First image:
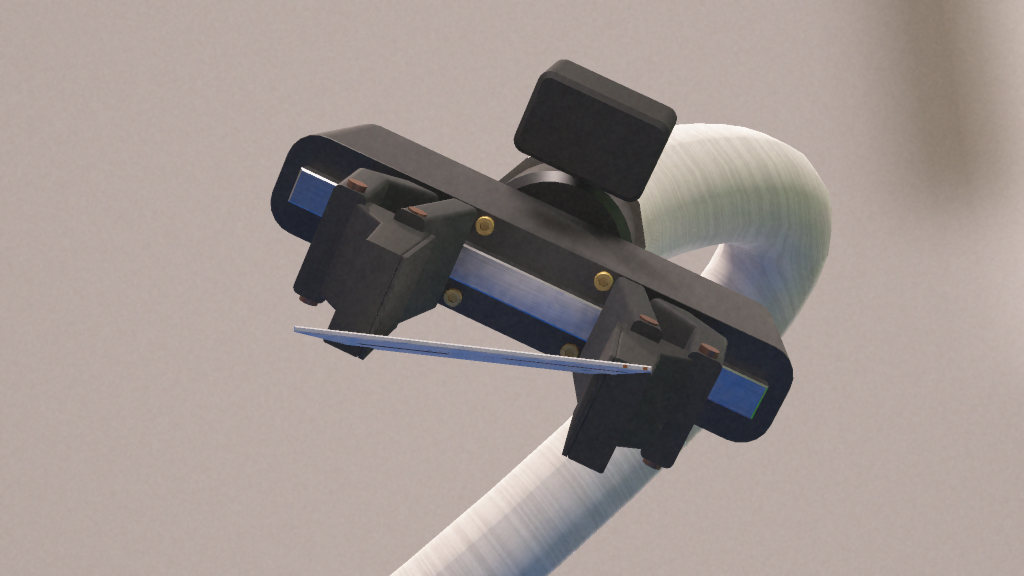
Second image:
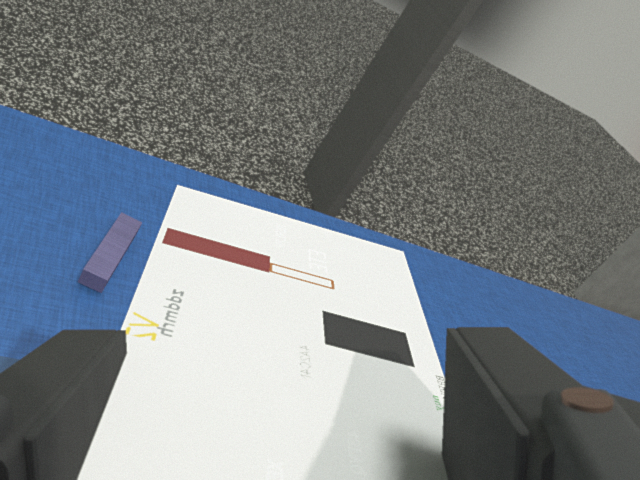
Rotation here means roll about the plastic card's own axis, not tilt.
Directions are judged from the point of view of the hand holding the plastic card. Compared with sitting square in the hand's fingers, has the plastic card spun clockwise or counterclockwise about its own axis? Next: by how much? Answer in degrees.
Clockwise, 19°
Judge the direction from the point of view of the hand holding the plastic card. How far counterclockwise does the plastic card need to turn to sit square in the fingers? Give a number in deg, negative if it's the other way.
19
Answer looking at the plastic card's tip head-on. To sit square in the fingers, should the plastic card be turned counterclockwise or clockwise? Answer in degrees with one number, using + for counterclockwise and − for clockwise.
-19
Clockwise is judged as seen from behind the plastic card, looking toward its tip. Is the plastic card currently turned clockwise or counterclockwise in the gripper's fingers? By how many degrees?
Clockwise, 19°
